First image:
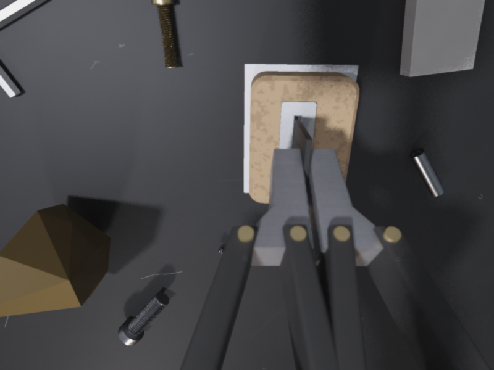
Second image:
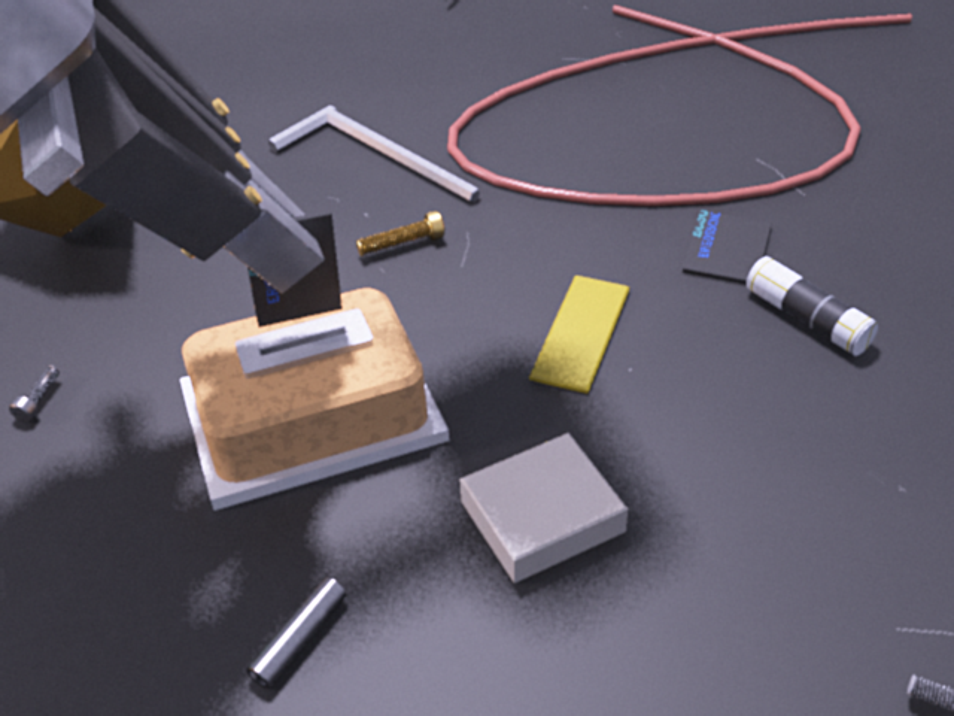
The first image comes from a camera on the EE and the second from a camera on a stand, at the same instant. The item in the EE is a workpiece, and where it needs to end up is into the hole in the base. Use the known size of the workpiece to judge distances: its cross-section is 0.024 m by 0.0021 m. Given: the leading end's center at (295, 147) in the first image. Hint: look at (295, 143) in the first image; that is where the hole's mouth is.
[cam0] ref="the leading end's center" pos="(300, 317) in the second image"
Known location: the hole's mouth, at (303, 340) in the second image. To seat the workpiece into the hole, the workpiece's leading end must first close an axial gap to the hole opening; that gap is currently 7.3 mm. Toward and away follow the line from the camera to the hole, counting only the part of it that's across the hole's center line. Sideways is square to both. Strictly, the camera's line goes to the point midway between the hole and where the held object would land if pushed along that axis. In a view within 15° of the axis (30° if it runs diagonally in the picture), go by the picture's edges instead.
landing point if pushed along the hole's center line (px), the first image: (293, 142)
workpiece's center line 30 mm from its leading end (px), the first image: (305, 171)
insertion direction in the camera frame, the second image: [0.06, 0.75, 0.65]
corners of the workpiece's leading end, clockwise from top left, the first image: (294, 119), (299, 119), (295, 173), (290, 173)
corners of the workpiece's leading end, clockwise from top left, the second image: (257, 324), (341, 305), (342, 310), (258, 328)
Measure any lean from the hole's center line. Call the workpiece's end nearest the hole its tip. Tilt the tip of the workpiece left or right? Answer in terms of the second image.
Right
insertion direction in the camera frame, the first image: [0.02, -0.43, 0.90]
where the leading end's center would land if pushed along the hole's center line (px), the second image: (304, 337)
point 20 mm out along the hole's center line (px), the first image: (301, 158)
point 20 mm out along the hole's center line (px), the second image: (291, 283)
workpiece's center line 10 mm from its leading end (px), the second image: (296, 288)
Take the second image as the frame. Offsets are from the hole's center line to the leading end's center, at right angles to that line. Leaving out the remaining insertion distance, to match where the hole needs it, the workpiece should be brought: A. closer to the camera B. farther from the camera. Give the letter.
A
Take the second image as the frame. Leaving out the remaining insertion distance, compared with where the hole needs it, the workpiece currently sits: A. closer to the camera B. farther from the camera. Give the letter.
B
